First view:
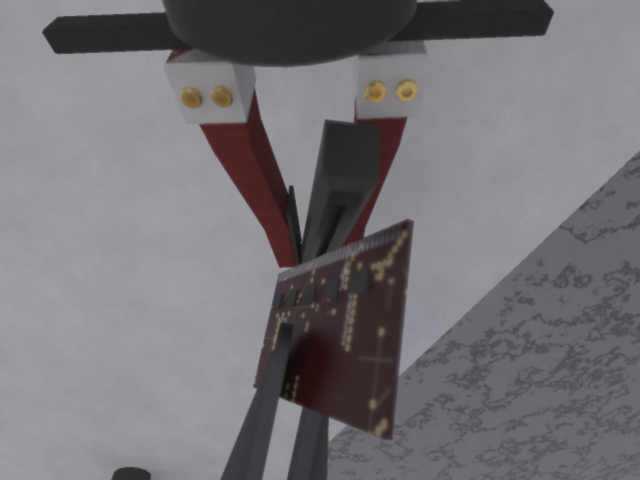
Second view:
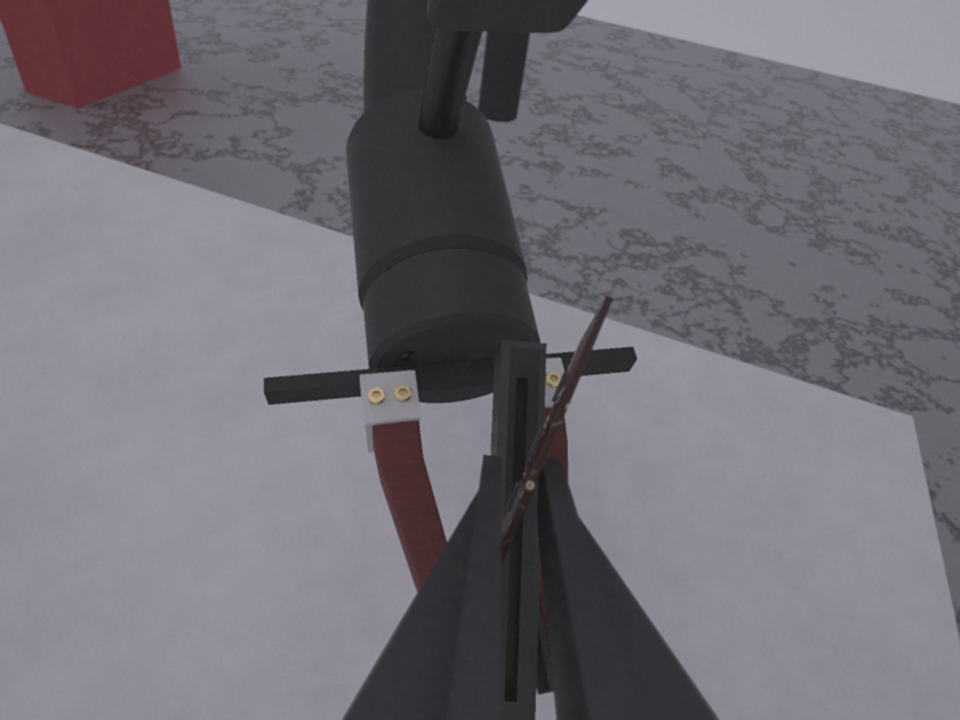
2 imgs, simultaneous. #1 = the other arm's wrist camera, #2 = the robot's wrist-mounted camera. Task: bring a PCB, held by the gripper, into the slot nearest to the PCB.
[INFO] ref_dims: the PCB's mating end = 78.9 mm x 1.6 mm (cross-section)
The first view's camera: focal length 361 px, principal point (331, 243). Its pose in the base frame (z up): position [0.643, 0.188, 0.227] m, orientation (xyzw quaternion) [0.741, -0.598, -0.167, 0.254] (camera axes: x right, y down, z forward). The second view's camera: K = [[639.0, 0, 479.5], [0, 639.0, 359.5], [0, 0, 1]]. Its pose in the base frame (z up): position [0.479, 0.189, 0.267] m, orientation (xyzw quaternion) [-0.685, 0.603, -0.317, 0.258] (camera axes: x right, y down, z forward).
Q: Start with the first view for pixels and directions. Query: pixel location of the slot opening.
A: (322, 250)
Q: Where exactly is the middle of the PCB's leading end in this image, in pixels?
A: (326, 254)
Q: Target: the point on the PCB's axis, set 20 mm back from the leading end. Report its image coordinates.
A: (314, 319)
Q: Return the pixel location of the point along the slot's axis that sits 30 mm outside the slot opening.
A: (317, 340)
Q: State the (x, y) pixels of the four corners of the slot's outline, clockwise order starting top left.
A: (333, 205), (346, 206), (316, 274), (309, 273)
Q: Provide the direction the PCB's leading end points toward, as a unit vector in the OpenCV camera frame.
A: [0.17, -0.93, 0.34]
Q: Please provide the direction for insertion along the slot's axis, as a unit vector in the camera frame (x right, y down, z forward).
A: [0.04, -0.96, 0.29]
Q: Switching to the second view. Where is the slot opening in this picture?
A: (516, 532)
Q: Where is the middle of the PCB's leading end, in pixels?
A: (522, 485)
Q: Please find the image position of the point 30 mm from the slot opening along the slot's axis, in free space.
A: (539, 547)
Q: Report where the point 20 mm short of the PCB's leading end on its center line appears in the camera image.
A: (525, 484)
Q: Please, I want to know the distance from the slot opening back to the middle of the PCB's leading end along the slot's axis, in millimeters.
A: 5 mm
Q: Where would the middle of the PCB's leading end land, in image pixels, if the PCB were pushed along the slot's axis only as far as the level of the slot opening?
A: (518, 485)
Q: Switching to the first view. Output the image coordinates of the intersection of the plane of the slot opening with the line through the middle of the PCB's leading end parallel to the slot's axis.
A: (326, 240)
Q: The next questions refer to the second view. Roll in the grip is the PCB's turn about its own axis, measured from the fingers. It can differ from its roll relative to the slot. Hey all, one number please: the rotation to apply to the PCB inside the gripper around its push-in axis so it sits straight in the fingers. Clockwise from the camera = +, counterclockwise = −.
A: -21°
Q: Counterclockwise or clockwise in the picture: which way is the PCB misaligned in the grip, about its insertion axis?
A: clockwise
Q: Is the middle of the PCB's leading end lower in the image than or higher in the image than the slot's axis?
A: higher
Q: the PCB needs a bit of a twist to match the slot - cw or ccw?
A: ccw
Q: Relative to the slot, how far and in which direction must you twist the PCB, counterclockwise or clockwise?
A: Twist it 21° counterclockwise.
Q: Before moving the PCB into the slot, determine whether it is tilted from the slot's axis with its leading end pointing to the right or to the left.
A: right
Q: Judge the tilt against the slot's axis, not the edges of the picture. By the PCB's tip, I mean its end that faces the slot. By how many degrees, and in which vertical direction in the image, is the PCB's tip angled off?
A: 2° down
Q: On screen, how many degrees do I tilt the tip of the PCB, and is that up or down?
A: 2°, up
